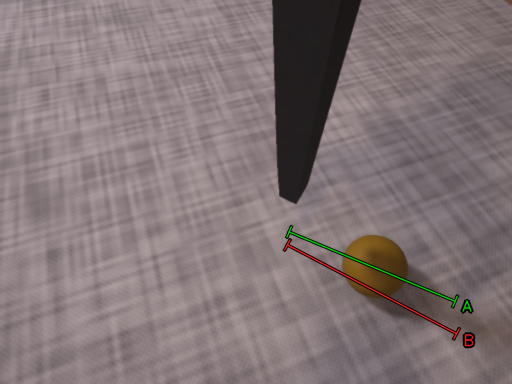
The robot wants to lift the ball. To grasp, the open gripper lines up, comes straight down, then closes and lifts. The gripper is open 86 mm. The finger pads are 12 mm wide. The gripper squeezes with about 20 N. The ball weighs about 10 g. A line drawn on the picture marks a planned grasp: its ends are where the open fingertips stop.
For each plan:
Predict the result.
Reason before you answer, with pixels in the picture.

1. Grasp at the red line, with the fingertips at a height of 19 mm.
Open fingertips: (287, 244) and (456, 333)
Way in: clear.
The fingers overlap it by 10 mm from their tips.
They meet a corner or a slope.
That's too steep for friction to hold.
Answer: It slips out of the fingers as they lift.
